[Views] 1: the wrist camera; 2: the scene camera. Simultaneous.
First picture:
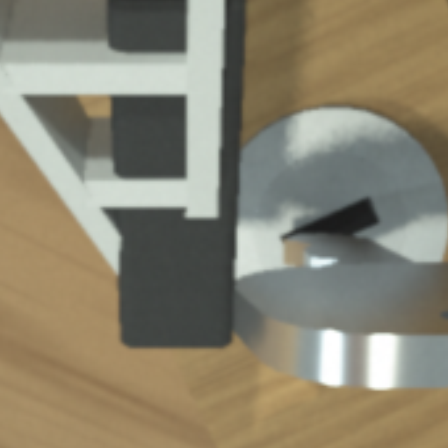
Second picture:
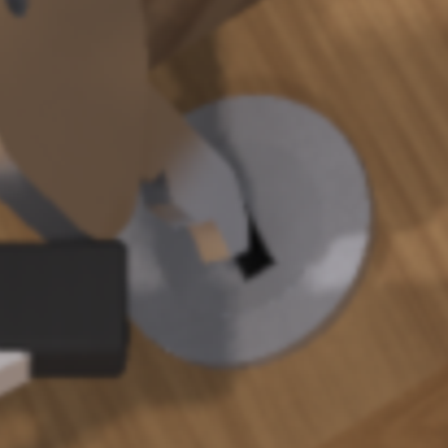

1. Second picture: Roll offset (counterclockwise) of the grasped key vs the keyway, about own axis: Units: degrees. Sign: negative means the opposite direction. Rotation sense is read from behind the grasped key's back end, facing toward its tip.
-25

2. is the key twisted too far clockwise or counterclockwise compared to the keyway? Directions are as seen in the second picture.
clockwise

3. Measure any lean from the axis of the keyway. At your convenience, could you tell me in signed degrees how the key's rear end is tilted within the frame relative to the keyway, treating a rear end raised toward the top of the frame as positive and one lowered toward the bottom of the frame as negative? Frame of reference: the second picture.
+9°

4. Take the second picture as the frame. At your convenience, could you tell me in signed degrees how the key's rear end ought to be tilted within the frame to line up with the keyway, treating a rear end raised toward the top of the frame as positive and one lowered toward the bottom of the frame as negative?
-9°

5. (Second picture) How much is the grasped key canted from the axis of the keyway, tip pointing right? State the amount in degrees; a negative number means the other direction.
5

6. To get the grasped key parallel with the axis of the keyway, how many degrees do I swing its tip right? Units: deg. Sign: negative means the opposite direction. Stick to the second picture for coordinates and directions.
-5

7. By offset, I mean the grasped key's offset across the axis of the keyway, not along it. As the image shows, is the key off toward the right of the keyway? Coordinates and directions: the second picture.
Yes

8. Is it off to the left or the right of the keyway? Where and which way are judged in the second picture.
right

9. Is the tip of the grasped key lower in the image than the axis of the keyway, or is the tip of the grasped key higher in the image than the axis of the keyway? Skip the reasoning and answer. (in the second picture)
Lower

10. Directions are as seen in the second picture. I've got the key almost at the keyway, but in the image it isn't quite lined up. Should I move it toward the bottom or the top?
top
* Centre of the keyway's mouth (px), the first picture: [329, 229]
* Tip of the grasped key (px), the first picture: [311, 246]
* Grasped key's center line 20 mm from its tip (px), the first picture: [373, 283]
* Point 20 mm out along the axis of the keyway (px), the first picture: [355, 280]
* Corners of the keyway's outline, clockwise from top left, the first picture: [279, 235], [369, 195], [380, 222], [290, 262]
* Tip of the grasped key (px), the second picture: [234, 237]
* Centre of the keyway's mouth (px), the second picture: [237, 227]
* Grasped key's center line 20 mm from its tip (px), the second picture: [125, 127]
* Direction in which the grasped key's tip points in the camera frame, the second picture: [0.34, 0.53, 0.78]
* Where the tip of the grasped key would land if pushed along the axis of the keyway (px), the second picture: [248, 249]
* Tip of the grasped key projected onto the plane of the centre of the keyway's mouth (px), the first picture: [308, 238]

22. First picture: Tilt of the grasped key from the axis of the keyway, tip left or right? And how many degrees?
9° left

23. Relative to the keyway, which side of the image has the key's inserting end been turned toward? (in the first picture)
Left
